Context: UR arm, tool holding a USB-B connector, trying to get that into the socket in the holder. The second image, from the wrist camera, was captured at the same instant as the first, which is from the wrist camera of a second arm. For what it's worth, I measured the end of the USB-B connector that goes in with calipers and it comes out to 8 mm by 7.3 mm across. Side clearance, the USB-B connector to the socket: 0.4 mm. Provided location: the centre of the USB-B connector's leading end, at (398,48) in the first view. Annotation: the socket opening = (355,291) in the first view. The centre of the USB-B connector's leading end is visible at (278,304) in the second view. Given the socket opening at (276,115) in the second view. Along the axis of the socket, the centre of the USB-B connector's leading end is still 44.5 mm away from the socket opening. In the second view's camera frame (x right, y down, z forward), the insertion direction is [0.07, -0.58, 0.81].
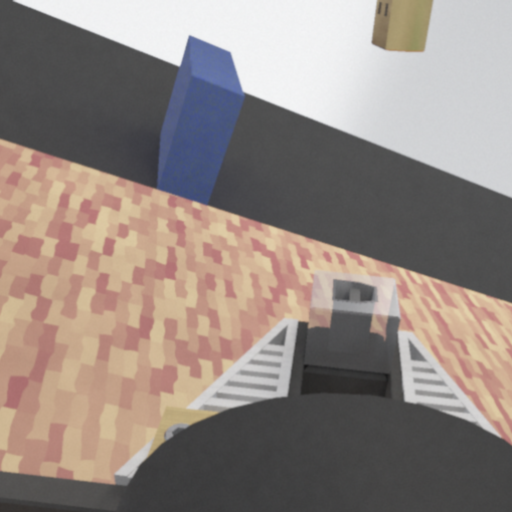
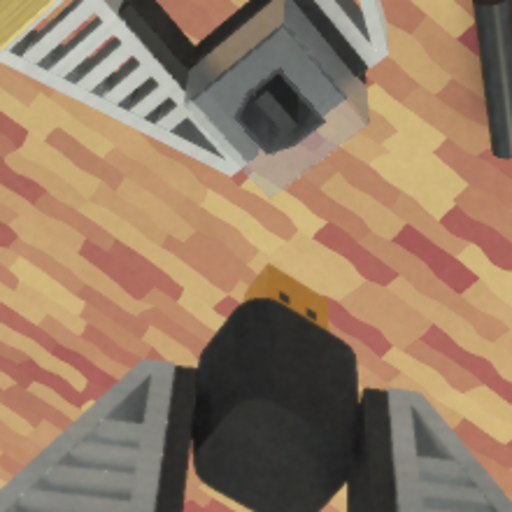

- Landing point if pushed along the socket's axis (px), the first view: (361,285)
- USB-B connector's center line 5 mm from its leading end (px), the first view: (403,15)
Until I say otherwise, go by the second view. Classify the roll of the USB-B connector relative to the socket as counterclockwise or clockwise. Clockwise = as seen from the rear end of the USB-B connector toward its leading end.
Counterclockwise
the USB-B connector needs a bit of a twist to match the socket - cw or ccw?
cw
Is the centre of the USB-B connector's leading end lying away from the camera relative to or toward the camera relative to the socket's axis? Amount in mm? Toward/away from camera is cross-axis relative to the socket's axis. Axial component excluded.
3 mm away
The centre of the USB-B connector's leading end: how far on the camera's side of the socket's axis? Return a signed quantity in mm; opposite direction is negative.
-3
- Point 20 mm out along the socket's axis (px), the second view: (273,180)
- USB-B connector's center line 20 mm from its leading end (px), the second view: (276,404)
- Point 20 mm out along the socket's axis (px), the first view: (369,195)
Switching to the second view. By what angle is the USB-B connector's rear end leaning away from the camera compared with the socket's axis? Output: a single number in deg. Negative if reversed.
-0.4
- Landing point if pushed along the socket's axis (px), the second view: (284,138)
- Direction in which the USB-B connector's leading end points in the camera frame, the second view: [0.07, -0.58, 0.81]
